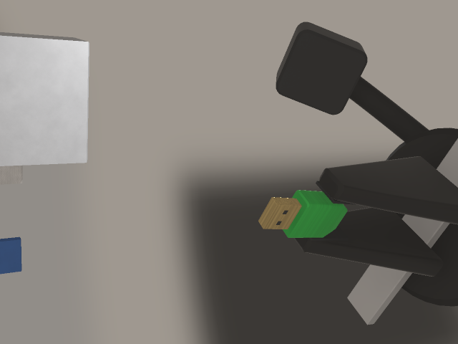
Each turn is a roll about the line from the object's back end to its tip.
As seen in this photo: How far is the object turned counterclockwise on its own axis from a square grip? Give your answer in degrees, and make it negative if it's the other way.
-2
